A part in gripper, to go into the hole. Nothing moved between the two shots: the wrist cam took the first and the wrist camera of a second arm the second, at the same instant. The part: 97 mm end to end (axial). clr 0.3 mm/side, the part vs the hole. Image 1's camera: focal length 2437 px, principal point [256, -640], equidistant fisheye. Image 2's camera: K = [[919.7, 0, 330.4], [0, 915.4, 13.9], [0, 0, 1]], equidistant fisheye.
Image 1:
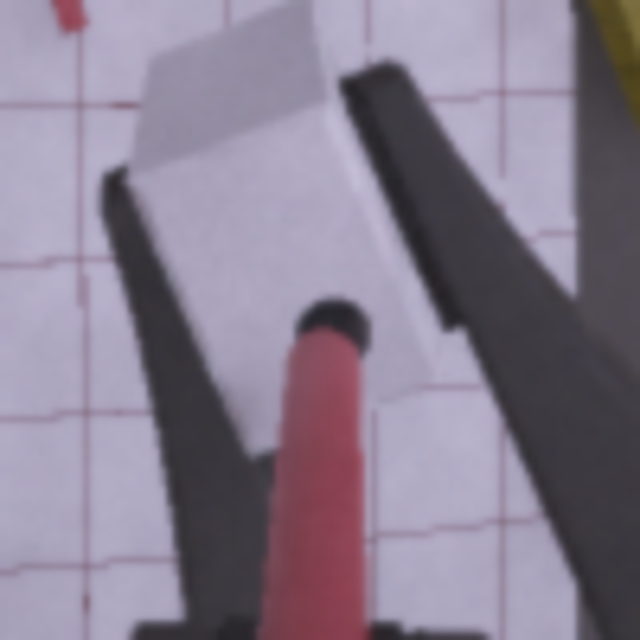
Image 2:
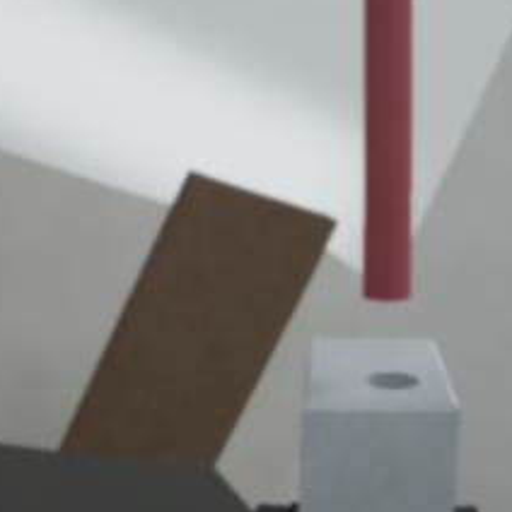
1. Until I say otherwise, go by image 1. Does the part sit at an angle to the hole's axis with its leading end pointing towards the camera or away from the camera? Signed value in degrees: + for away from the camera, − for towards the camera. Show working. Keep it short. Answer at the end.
If it were straight, the part would be seen about 18° from end-on
It's seen about 15° from end-on
Its rear end leans 18 - 15 = 3° towards the camera, so its leading end points away from the camera
Answer: 3

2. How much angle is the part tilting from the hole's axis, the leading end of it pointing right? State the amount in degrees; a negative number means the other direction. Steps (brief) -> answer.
Leading end at [322, 365]
50 mm back along its center line: [317, 550]
If it were straight, that would be at [349, 587]
The difference has a component of 26.9 px left
At about 15.25 px/mm, that's 26.9 / 15.25 = 1.8 mm
Its rear end leans asin(1.8 / 50) = 2° that way, so its leading end points right
Answer: 2

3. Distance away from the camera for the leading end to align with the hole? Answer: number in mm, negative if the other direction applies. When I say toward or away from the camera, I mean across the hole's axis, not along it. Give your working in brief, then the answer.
Image 1: leading end at [322, 365], hole at [333, 334]
Image 2: leading end at [386, 296], hole at [392, 380]
Let g be the gap along the axis, d the offset away from image 1's camera, and s the offset to the right in image 1
s ≈ -1.3 mm
In image 1 it looks 2.6 mm out along the axis: 0.29 g + 0.96 d + 0.01 s = 2.6
In image 2 it looks 11.1 mm out along the axis: 0.94 g - 0.33 d - 0.06 s = 11.1
Solving: g = 11.5 mm, d = -0.7 mm
Answer: 0.7
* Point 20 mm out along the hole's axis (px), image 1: [343, 403]
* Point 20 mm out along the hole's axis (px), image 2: [397, 235]
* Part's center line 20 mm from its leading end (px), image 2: [387, 146]
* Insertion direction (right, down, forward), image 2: [-0.02, 1.00, -0.06]
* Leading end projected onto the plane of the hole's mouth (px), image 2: [383, 377]
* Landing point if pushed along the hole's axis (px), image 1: [318, 327]
